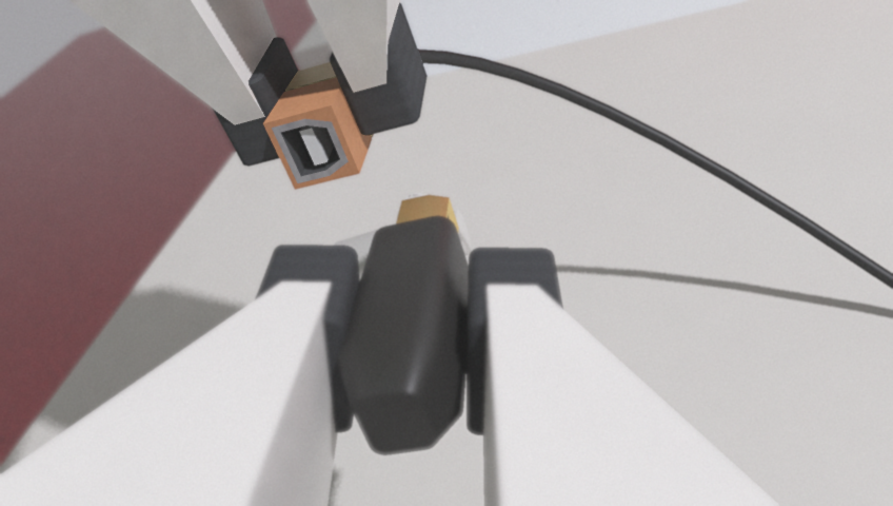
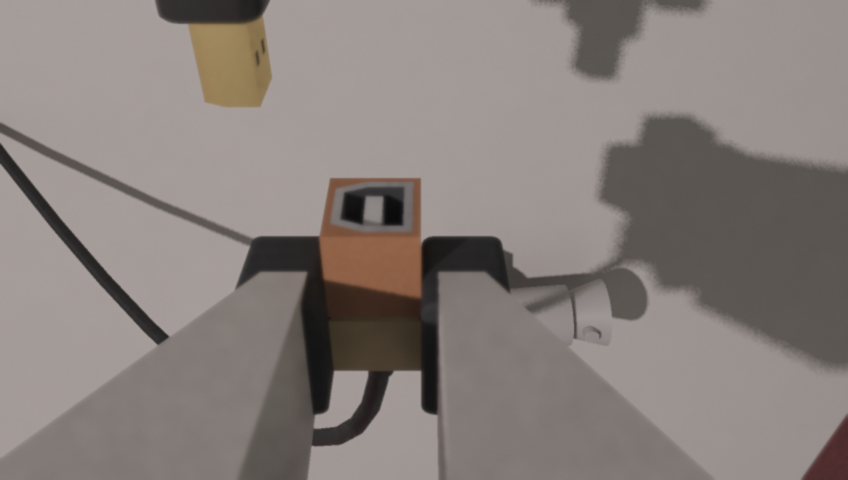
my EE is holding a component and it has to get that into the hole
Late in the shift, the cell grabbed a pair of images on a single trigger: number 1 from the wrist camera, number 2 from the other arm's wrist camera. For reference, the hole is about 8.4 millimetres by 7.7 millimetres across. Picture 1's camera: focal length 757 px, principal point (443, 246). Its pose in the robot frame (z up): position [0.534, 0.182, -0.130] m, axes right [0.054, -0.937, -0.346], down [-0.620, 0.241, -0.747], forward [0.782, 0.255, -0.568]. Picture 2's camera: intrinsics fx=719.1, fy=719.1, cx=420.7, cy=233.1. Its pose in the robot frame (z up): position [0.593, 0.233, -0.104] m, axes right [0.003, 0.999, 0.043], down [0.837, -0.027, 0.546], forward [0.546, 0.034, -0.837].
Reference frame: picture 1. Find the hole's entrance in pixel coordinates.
(312, 149)
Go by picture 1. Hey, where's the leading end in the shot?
(431, 216)
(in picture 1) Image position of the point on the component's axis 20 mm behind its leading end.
(418, 293)
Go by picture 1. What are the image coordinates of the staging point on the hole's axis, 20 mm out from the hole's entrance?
(280, 213)
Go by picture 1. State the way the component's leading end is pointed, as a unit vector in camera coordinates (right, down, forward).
[0.08, -0.54, 0.84]
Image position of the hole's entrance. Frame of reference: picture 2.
(373, 205)
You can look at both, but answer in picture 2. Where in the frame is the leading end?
(238, 93)
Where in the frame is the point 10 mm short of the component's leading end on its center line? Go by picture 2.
(224, 18)
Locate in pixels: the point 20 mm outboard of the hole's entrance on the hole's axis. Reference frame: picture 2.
(365, 53)
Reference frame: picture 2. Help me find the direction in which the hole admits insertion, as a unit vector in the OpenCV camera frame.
[0.00, 0.79, 0.61]
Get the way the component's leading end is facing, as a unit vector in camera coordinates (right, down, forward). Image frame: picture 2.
[0.01, 0.78, 0.62]
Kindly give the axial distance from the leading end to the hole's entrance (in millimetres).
9
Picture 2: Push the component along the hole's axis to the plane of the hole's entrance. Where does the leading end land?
(249, 155)
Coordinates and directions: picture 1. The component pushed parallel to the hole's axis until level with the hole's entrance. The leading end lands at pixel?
(437, 187)
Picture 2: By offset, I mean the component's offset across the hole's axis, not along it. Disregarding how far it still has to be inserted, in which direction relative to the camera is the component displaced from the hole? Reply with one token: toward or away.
away
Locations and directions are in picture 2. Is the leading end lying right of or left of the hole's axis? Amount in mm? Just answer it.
15 mm left
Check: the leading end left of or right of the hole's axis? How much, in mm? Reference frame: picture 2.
15 mm left
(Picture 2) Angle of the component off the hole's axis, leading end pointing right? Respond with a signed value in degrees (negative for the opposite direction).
0.6
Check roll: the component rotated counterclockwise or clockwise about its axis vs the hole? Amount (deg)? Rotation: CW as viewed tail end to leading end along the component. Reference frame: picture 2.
1.4 degrees clockwise
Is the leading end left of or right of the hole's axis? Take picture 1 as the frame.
right
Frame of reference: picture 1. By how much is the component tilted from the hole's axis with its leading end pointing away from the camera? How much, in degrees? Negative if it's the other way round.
1.0
